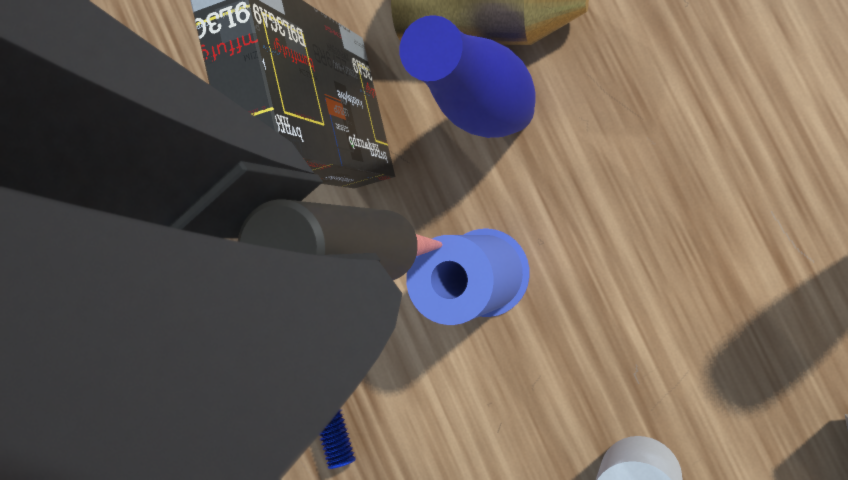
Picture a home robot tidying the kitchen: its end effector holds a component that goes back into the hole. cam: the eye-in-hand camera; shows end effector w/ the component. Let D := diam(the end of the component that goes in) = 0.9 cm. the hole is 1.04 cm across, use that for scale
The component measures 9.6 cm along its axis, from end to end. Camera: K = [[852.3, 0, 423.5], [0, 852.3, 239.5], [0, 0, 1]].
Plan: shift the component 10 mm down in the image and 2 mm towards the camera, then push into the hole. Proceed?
Yes. It's already straight, so go ahead.

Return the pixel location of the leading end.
(439, 244)

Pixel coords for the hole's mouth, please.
(449, 279)

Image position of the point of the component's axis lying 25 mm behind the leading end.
(411, 245)

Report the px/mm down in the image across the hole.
3.7

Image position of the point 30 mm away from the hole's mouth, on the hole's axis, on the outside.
(416, 286)

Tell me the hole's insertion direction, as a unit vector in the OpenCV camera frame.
[0.28, -0.01, 0.96]

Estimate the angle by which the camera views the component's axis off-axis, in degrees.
16 degrees

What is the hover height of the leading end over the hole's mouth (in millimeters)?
0 mm

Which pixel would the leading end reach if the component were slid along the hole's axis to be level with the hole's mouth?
(439, 244)

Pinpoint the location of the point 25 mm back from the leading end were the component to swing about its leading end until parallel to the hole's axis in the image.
(411, 245)

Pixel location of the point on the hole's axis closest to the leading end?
(449, 279)
